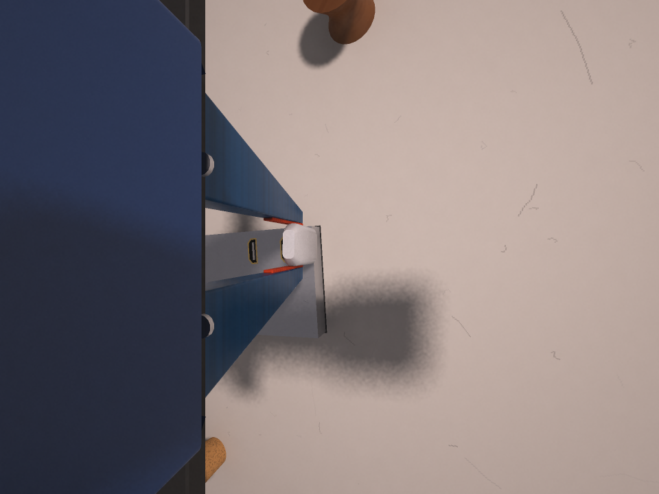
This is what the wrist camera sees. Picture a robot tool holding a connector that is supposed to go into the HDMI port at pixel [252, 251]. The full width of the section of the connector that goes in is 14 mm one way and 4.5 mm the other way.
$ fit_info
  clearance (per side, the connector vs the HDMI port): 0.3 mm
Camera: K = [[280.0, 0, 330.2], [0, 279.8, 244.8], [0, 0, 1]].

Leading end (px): (313, 246)
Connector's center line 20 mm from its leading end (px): (302, 245)
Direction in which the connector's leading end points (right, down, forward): [0.21, 0.03, 0.98]
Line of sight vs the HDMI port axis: 35°
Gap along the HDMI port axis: 0.7 mm
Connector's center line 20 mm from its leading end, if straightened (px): (298, 247)
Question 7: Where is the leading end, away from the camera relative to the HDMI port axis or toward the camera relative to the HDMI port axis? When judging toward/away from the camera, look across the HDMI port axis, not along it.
Toward
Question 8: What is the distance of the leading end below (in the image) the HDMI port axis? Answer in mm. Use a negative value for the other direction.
-0.7
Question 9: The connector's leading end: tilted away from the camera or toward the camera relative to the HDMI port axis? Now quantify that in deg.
7° away
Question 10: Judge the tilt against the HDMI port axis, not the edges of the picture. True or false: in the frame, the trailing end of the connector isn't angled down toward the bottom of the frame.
True
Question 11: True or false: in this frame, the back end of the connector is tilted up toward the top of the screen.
True
